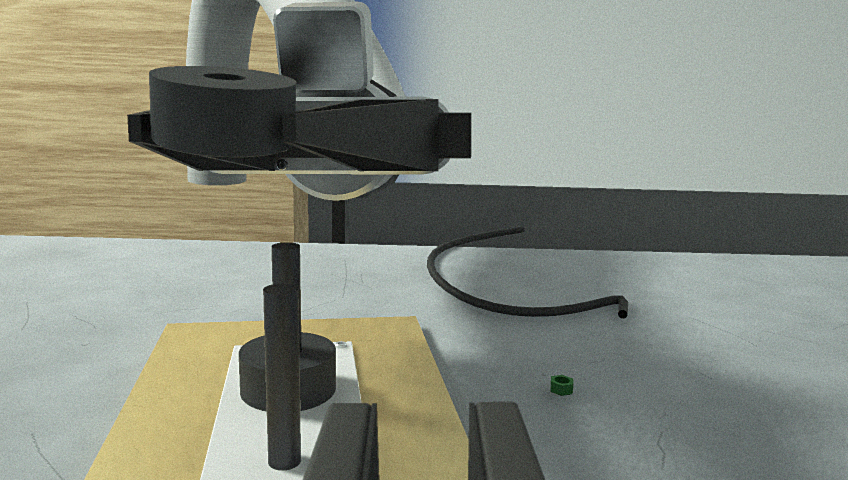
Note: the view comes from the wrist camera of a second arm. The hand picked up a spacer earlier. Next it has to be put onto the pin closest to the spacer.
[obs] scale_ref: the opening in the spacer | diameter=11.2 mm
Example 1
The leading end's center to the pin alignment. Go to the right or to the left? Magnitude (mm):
Right, 15 mm
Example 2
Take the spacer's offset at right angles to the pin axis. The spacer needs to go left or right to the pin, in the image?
Right
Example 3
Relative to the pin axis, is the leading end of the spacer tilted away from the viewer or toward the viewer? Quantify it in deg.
Away, 7 degrees
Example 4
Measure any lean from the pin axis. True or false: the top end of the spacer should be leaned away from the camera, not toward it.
True
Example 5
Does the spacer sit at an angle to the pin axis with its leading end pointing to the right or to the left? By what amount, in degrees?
Left, 3 degrees
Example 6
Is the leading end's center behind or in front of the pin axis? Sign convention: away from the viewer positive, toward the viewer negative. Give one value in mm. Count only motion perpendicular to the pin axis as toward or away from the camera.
-6
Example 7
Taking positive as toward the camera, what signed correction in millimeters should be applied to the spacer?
-6 mm
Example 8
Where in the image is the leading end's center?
x=224, y=139
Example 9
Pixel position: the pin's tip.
x=280, y=288
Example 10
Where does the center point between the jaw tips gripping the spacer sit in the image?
x=211, y=128
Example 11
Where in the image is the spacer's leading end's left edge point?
x=151, y=136
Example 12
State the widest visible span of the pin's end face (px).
35 px
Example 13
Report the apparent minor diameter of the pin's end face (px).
11 px
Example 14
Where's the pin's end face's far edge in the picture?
x=280, y=283
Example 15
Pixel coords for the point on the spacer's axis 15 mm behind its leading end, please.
x=224, y=85
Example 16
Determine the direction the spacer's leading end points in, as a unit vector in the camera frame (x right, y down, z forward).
[-0.11, 0.93, 0.35]
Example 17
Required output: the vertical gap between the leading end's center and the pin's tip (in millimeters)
46 mm
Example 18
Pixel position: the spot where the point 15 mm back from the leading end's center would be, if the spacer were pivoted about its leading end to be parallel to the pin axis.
x=222, y=84
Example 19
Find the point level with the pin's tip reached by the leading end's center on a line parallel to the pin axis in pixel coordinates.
x=231, y=298
